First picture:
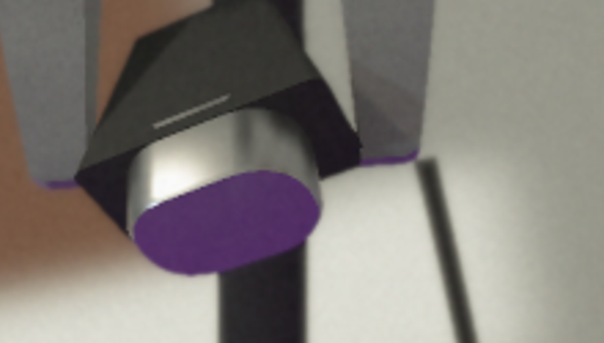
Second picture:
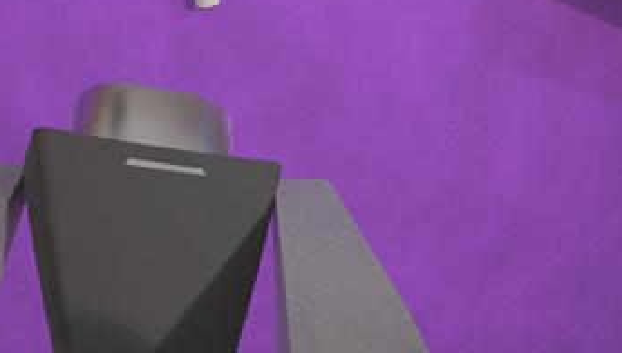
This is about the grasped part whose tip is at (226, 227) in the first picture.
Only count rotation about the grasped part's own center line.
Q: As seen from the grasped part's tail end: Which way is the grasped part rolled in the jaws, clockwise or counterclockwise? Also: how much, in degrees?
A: Clockwise, 19°
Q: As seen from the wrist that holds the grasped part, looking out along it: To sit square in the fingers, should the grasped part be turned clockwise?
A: No
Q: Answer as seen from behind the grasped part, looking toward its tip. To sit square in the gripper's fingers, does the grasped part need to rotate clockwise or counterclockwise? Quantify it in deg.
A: Counterclockwise, 19°
